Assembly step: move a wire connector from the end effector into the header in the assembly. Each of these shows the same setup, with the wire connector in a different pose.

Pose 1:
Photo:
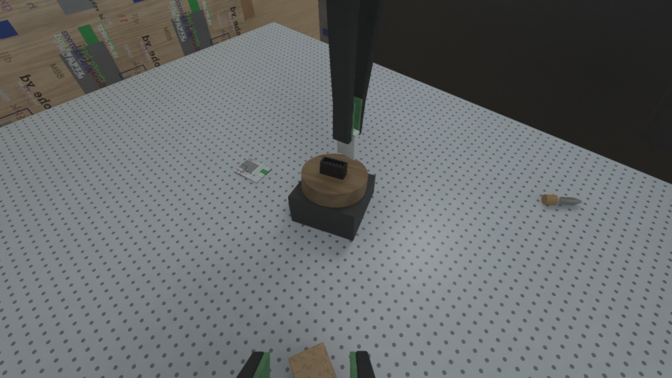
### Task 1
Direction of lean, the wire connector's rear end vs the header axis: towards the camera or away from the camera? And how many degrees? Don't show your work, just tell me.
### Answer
12 deg towards
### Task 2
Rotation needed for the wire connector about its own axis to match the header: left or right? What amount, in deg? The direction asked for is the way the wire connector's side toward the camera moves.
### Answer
16 deg right
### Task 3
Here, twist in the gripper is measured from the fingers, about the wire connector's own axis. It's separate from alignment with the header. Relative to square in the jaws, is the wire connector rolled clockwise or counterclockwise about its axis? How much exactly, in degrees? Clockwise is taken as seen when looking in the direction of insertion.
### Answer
5 deg clockwise
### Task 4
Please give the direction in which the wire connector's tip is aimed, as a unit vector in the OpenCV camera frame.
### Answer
[0.04, 0.63, 0.77]

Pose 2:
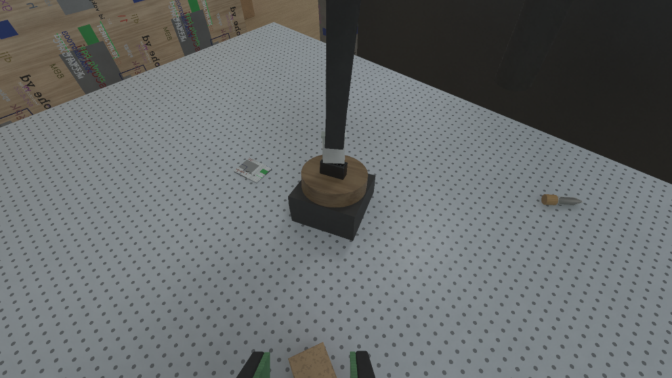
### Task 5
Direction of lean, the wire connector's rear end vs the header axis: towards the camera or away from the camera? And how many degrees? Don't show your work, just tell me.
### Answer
8 deg towards
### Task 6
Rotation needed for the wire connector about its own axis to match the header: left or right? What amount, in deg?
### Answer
19 deg left
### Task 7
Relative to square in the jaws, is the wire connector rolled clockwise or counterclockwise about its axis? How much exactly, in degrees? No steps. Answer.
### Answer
0 deg
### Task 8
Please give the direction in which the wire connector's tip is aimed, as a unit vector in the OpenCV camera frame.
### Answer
[-0.01, 0.68, 0.73]

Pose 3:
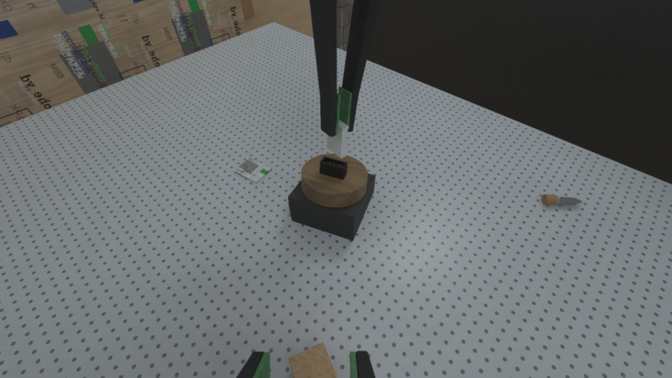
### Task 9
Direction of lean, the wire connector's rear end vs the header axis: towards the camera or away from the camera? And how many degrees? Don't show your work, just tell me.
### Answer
3 deg towards
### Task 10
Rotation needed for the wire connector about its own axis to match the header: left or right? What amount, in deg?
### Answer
29 deg right
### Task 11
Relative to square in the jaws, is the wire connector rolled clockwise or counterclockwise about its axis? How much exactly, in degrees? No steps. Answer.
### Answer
6 deg counterclockwise
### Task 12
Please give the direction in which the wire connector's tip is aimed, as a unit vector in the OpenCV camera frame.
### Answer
[-0.03, 0.75, 0.66]

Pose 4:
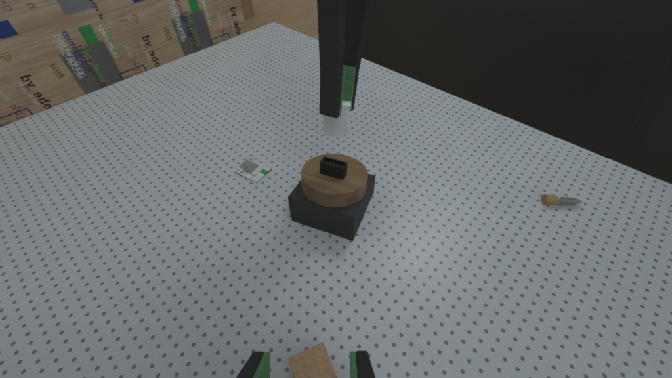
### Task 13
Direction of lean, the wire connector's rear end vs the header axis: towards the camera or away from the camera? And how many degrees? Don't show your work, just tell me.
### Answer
10 deg towards
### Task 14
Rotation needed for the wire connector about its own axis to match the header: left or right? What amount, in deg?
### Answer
22 deg left
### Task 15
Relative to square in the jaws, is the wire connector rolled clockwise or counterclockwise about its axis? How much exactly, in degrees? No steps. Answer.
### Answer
33 deg counterclockwise
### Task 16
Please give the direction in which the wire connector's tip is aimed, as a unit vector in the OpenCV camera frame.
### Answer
[-0.06, 0.65, 0.76]

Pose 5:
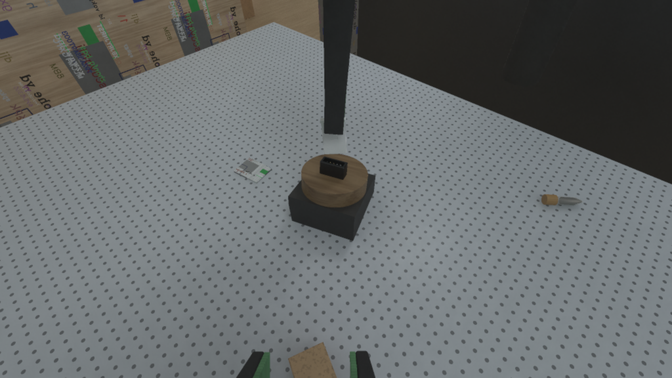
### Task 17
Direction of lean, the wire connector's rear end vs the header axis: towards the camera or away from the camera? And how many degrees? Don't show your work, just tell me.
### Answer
9 deg away
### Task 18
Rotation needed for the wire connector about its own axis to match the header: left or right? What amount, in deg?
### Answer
18 deg left
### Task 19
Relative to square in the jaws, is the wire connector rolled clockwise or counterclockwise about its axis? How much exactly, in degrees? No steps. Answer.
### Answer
0 deg
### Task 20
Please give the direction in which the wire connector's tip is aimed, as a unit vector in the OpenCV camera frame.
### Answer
[0.07, 0.86, 0.50]

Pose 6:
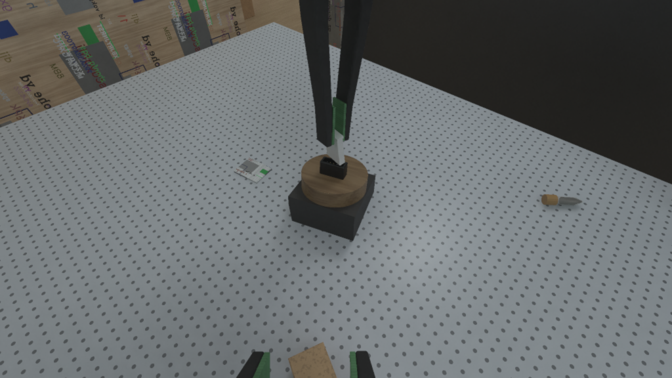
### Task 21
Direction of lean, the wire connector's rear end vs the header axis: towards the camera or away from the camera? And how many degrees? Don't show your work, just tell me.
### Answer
9 deg towards
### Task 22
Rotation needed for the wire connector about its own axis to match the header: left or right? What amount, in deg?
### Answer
32 deg right
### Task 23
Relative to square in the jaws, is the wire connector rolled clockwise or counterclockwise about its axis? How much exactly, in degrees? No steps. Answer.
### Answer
0 deg
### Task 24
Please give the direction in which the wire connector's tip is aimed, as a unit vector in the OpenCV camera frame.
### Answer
[0.08, 0.66, 0.75]

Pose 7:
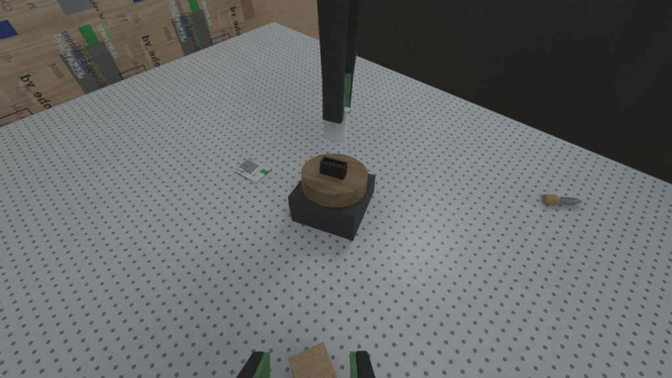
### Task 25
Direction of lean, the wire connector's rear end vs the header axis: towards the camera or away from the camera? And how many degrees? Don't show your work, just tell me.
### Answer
0 deg
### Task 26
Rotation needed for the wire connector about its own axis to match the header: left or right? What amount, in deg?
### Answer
0 deg
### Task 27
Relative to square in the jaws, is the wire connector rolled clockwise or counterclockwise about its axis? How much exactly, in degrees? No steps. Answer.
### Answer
0 deg
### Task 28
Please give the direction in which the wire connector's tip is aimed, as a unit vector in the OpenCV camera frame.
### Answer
[-0.05, 0.77, 0.63]

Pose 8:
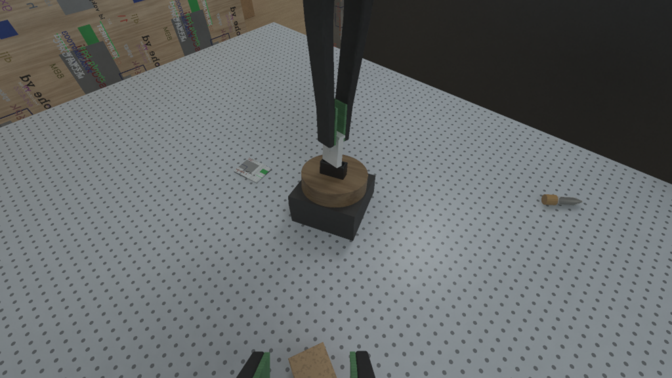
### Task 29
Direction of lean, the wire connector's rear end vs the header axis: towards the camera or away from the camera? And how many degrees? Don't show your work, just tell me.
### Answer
2 deg away
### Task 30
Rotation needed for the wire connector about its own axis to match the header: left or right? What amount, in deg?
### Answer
25 deg right
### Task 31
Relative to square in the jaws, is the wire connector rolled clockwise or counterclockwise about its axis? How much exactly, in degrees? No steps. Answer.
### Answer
0 deg
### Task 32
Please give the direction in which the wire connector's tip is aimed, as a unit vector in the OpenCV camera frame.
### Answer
[-0.06, 0.80, 0.60]
